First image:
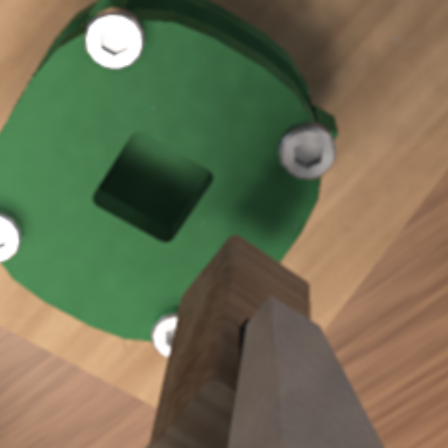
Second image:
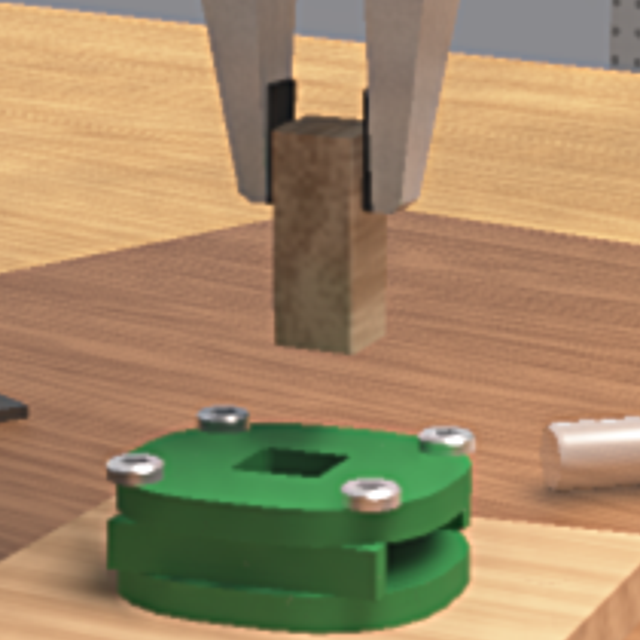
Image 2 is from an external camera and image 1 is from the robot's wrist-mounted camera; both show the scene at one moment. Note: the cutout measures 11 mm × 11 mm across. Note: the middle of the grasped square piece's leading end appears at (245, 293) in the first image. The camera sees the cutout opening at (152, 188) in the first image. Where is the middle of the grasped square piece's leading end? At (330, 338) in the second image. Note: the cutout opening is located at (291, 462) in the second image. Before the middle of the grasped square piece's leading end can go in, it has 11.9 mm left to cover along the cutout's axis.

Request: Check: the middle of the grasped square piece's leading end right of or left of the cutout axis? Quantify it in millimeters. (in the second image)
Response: 4.6 mm right
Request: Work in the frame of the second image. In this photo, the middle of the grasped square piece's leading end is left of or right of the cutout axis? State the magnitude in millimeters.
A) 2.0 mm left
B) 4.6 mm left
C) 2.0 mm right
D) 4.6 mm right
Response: D
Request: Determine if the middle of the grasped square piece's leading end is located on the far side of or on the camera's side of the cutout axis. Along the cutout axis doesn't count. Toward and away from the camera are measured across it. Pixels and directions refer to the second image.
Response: far side
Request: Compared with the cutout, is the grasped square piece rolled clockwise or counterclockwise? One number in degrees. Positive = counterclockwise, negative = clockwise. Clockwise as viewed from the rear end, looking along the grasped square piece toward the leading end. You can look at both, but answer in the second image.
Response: -3
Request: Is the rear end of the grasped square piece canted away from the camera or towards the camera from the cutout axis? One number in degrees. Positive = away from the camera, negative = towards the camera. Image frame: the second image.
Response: -4
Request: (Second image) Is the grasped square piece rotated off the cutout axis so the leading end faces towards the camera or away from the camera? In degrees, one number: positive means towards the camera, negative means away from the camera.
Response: -4
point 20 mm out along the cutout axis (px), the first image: (136, 278)
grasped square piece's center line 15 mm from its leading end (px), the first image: (235, 377)
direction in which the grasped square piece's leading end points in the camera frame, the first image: [0.08, -0.31, 0.95]
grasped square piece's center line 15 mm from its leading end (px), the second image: (329, 214)
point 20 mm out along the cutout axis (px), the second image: (290, 291)
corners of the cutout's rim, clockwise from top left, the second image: (228, 469), (265, 446), (352, 455), (317, 478)
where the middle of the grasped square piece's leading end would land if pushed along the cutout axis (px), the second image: (330, 437)
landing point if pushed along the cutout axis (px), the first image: (244, 239)
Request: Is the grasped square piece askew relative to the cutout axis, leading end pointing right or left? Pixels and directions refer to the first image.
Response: right
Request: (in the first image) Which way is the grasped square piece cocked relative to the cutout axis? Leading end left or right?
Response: right
